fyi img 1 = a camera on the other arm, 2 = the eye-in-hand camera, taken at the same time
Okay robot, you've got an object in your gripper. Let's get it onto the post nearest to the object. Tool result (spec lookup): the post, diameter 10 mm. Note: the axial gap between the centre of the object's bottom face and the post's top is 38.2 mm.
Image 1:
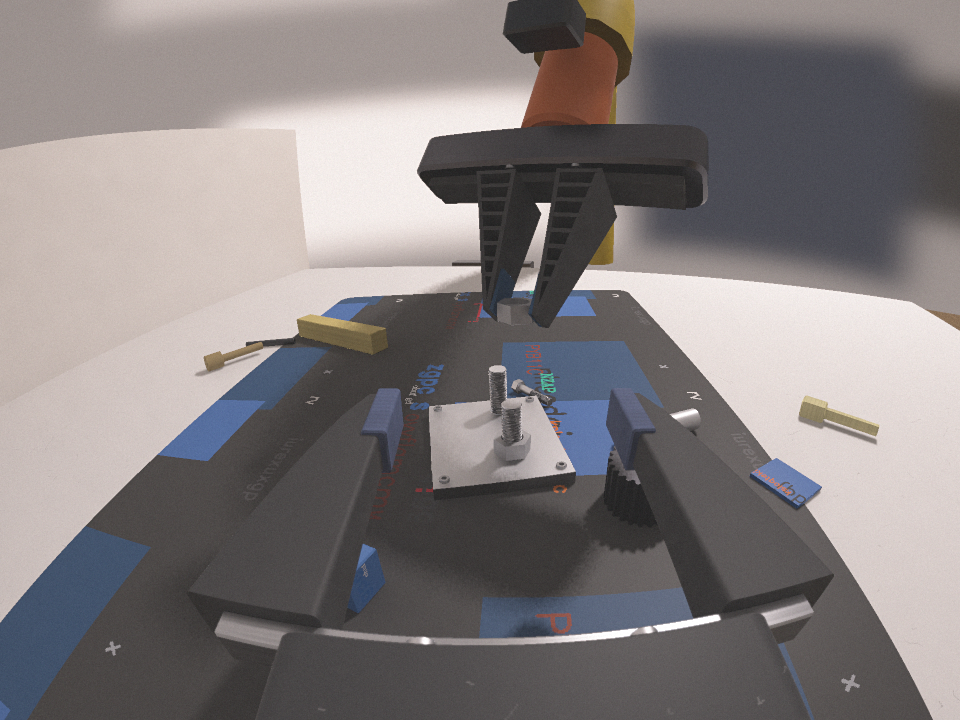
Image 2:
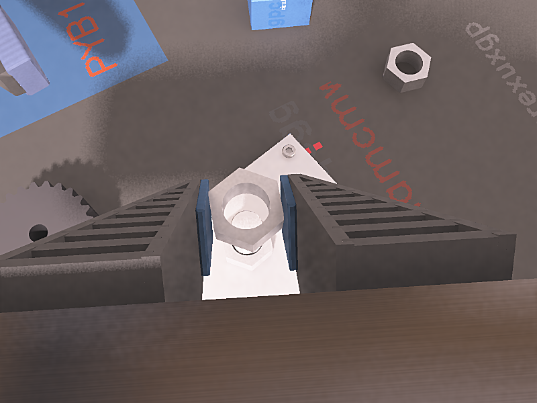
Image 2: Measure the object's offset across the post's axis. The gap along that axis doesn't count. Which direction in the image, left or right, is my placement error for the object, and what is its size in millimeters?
Right, 0.6 mm
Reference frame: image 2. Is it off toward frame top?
No
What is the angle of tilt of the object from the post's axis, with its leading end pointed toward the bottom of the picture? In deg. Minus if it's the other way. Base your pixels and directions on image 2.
-2
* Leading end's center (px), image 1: (517, 320)
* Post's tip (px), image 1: (511, 403)
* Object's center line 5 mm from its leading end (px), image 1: (517, 309)
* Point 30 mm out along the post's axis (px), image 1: (510, 343)
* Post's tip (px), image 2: (246, 224)
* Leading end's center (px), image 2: (246, 215)
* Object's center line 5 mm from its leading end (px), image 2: (246, 209)
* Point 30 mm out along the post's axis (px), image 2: (244, 193)
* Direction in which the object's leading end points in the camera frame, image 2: [-0.03, 0.29, 0.96]
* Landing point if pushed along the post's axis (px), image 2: (248, 251)
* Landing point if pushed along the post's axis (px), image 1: (519, 396)
